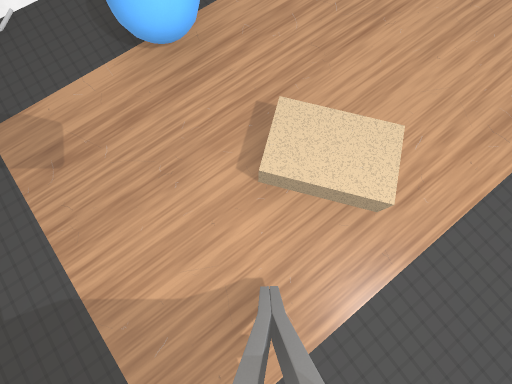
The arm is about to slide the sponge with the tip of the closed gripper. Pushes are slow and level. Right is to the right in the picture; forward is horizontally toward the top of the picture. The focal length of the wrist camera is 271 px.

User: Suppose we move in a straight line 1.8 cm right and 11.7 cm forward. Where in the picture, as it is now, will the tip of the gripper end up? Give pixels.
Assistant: (290, 135)

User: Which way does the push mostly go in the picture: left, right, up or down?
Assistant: up

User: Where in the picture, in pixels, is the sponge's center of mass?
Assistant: (328, 154)

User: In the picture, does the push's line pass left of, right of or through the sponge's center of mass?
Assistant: Left of it

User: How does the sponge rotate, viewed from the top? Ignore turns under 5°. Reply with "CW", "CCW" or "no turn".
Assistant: CW

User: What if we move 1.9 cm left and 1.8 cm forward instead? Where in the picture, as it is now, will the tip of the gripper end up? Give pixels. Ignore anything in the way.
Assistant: (240, 270)

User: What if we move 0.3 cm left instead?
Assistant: (264, 299)
